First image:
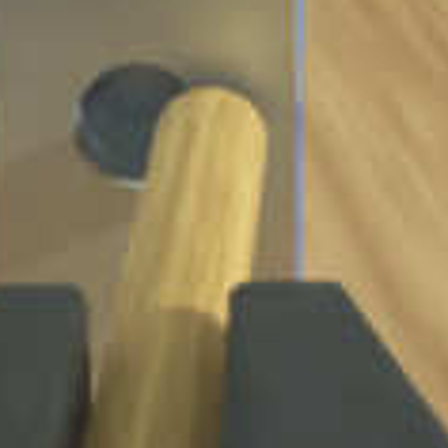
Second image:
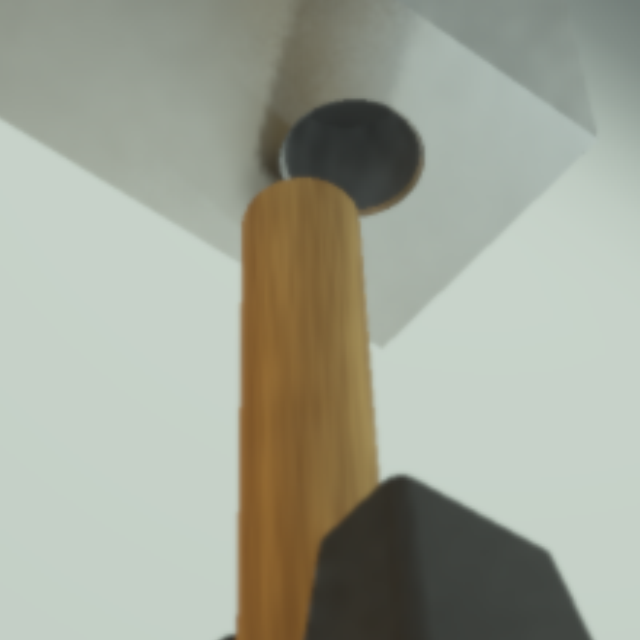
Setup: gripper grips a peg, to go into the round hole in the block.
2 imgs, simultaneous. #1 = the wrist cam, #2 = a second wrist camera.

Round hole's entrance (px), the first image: [137, 125]
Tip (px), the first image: [211, 138]
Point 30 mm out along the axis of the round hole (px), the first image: [102, 339]
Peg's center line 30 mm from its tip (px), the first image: [171, 361]
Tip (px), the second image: [301, 226]
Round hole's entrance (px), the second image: [352, 159]
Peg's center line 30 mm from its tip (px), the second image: [312, 575]
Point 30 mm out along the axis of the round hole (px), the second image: [368, 504]
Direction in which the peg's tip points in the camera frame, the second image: [-0.11, -0.45, 0.89]
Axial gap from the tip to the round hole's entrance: 1.8 mm
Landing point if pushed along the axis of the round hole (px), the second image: [301, 209]
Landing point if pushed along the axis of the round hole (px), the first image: [212, 128]

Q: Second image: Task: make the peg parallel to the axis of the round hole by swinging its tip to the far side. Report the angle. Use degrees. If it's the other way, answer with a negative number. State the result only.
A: -2

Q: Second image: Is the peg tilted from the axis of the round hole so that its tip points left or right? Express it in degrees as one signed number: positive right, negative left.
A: -1

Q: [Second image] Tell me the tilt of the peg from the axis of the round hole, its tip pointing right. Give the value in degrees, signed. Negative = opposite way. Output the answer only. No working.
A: -1

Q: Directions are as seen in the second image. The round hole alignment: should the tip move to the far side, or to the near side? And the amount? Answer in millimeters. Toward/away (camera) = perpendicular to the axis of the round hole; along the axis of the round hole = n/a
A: Near side, 3.9 mm

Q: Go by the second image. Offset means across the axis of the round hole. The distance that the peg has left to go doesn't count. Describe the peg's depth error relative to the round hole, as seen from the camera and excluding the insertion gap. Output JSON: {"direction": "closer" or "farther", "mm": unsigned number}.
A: {"direction": "farther", "mm": 3.9}

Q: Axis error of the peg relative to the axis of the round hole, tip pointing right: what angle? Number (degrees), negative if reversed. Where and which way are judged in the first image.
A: 2

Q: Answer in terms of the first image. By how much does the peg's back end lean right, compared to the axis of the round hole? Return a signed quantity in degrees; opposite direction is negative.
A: -2

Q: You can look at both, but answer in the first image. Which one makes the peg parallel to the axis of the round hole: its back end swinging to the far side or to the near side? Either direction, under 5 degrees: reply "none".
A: none
